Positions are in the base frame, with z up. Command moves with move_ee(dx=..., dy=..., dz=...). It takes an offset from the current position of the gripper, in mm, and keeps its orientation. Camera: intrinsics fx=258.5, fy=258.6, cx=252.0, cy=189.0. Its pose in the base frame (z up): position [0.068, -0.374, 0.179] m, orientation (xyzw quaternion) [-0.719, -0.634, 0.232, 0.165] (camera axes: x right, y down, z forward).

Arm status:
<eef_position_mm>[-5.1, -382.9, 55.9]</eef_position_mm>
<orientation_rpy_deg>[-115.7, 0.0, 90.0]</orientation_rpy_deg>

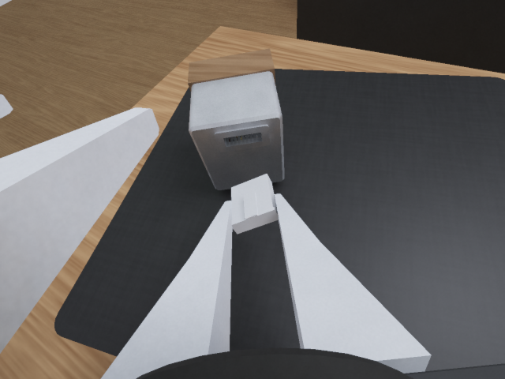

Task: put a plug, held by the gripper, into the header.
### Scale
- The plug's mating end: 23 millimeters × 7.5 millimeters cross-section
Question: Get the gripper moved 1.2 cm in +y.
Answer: move_ee(dx=0.0, dy=12.0, dz=0.0)
